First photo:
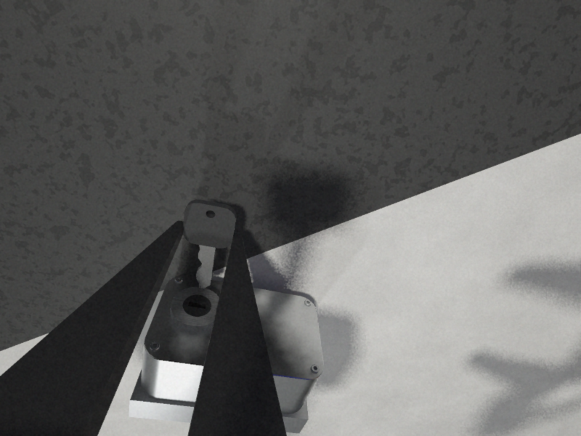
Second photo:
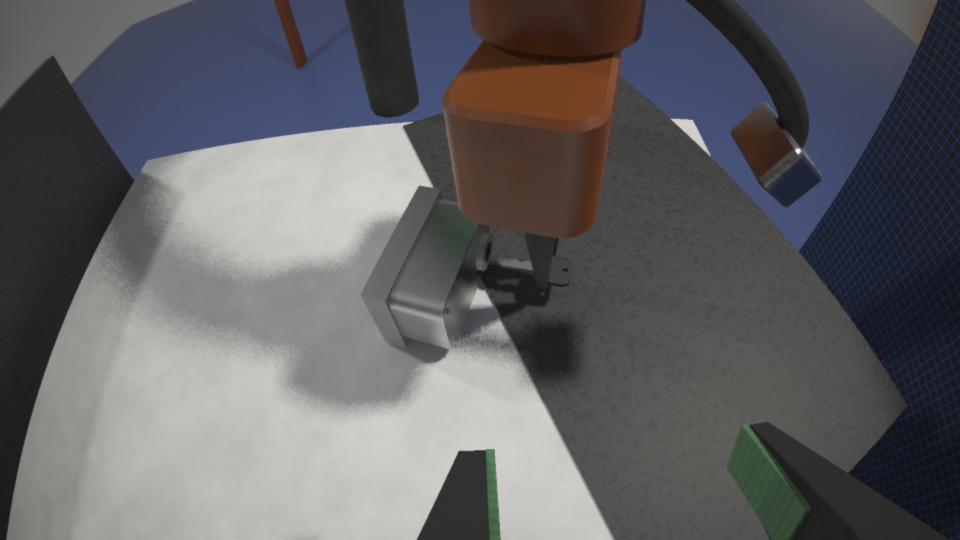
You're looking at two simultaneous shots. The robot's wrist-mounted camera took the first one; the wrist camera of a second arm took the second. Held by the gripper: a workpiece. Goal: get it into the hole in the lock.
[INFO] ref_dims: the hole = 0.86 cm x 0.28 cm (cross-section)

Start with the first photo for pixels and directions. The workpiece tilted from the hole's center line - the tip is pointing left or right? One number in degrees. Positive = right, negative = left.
3.0

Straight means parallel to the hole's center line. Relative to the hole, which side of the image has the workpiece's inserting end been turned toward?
Right

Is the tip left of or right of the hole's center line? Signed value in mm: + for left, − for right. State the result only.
0

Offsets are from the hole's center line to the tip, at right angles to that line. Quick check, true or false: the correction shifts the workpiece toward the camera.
True

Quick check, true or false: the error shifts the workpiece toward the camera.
False
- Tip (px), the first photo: (201, 286)
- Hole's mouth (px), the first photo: (197, 305)
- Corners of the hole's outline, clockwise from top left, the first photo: (189, 301), (206, 304), (205, 308), (187, 306)
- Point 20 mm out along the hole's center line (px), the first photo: (202, 277)
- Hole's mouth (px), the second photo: (487, 252)
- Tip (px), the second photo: (498, 260)
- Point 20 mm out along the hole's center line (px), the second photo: (516, 258)
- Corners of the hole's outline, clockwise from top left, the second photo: (489, 246), (489, 248), (485, 258), (485, 256)
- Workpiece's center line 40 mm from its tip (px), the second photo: (557, 270)
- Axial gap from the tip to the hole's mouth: 7 mm
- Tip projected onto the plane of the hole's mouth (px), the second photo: (488, 258)
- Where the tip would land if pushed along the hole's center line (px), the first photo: (199, 296)
